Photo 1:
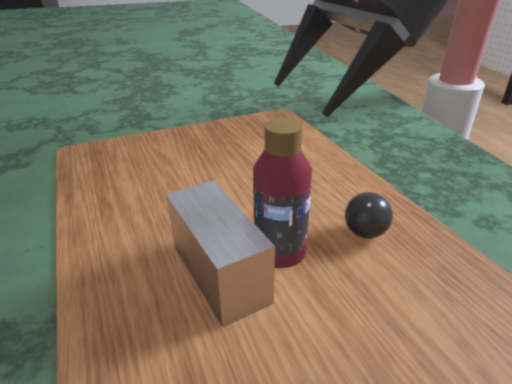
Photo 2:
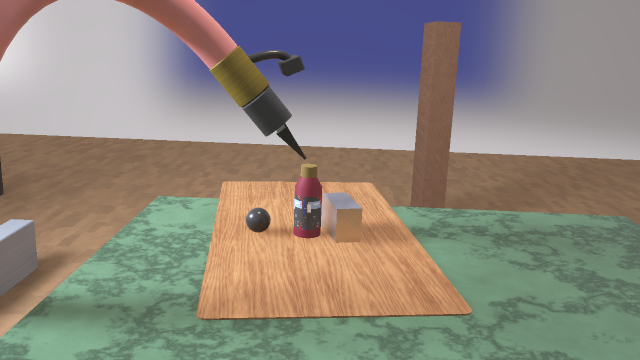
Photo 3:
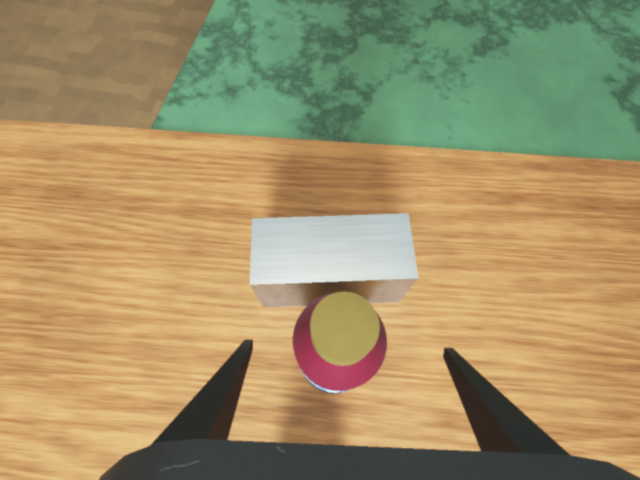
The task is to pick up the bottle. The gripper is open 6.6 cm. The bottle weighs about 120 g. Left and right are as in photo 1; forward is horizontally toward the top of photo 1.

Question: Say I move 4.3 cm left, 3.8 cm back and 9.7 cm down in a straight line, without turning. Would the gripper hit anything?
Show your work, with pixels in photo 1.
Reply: Path of the gripper's tip: (297, 99) to (241, 237)
Height above the table: 14.0 cm to 4.3 cm
After 7.8 cm, the body of the gripper hits the bottle at (299, 122).
Answer: Yes
